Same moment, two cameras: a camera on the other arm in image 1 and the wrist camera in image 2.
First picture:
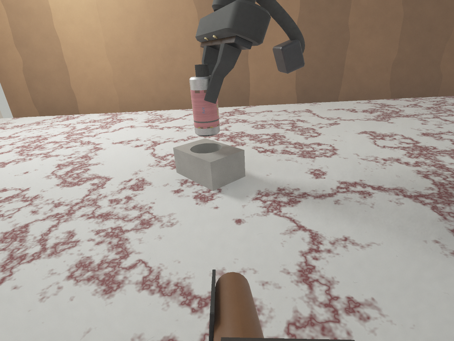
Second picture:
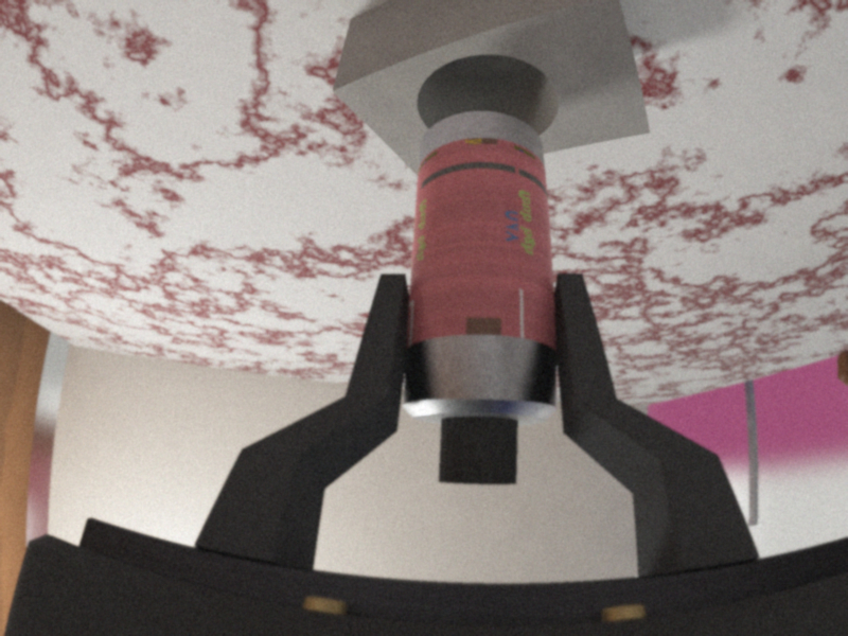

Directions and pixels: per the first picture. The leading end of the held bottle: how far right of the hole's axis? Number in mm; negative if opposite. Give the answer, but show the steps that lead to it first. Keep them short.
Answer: Leading end at (207, 133), hole at (206, 148)
Gap along the axis ≈ 17.0 mm
Pushed straight in, it lands at (208, 147)
Its miss has a component of 2.9 px right
Scale that way ≈ 0.83 px/mm
Offset = 2.9 / 0.83 = 3.5 mm
Answer: 3.5

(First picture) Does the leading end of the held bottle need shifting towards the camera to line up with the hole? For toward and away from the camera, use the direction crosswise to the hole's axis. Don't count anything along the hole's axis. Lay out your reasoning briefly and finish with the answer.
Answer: The first picture: leading end at (207, 133), hole at (206, 148)
The second picture: leading end at (481, 146), hole at (488, 107)
Let g be the gap along the axis, d the offset away from the first picture's camera, and s the offset to the right in the first picture
s ≈ 3.4 mm
In the first picture it looks 17.0 mm out along the axis: 0.95 g + 0.32 d = 17.0
In the second picture it looks -1.9 mm across the axis (right is positive): -0.97 d + 0.25 s = -1.9
Solving: g = 16.9 mm, d = 2.8 mm
Answer: Yes

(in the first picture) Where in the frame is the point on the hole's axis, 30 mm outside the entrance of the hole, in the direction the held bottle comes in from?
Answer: (203, 123)

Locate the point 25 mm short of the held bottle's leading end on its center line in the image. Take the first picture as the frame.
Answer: (205, 112)

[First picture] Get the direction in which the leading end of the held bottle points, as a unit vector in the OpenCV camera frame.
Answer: [0.06, 0.92, 0.40]

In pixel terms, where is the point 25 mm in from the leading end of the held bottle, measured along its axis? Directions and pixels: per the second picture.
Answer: (482, 237)

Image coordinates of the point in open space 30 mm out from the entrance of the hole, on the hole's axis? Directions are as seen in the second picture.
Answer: (490, 200)

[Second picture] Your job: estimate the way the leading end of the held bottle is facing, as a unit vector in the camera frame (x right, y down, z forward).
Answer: [0.05, -0.95, 0.31]

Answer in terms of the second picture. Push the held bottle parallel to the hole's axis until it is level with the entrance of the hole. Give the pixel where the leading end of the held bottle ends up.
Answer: (480, 96)
